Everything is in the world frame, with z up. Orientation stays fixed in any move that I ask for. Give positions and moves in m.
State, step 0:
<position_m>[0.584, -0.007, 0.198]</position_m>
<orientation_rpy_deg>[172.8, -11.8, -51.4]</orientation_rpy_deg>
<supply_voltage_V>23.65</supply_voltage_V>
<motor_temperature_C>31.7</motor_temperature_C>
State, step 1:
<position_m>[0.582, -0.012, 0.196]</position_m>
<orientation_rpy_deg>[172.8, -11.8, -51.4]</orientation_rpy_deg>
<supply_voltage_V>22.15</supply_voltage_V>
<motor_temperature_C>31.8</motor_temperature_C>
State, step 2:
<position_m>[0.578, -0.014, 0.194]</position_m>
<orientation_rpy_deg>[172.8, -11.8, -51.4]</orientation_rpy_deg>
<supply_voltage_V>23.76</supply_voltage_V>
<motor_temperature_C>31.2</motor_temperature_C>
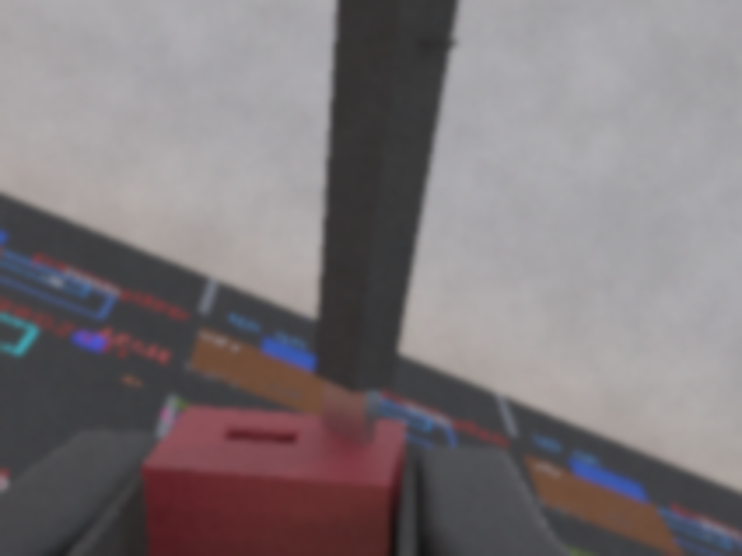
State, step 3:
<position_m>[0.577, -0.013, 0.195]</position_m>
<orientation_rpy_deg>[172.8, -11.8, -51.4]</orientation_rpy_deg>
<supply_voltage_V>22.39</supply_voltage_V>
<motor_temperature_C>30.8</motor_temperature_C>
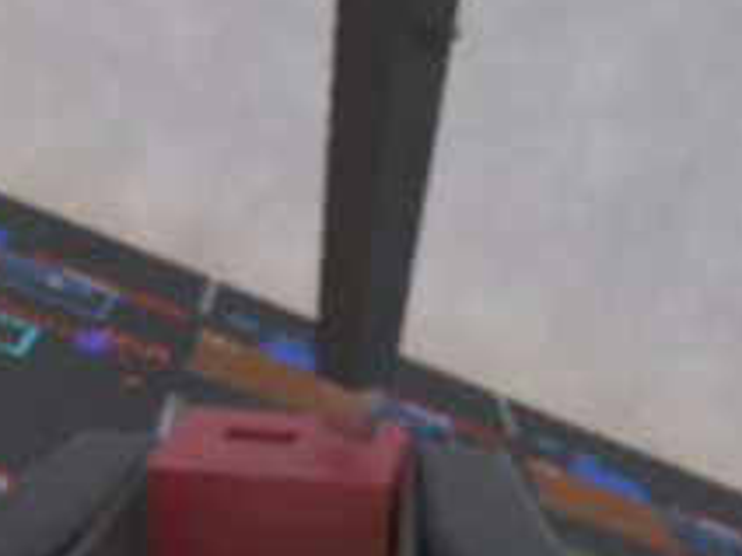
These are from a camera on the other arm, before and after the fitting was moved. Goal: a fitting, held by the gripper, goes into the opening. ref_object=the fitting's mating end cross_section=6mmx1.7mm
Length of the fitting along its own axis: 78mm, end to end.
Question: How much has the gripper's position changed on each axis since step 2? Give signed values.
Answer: [-0.001, 0.001, 0.001]

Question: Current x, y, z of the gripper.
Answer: [0.577, -0.013, 0.195]
